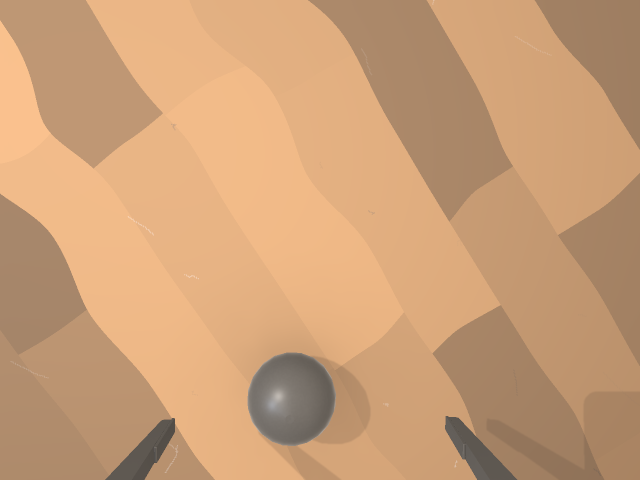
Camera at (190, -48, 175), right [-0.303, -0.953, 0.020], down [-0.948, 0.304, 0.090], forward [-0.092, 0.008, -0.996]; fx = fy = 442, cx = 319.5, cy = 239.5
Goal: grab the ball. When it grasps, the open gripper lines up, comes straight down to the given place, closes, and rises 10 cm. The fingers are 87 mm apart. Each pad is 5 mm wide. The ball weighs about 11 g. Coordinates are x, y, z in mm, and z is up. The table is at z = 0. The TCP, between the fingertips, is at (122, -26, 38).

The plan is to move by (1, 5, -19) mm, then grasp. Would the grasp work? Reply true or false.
true

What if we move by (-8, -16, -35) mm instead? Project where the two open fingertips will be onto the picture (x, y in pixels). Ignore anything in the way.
(245, 386) and (461, 384)

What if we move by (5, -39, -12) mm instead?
(286, 360) and (536, 359)

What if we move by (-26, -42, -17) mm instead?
(321, 431) and (558, 429)

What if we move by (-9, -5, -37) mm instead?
(221, 396) and (435, 395)
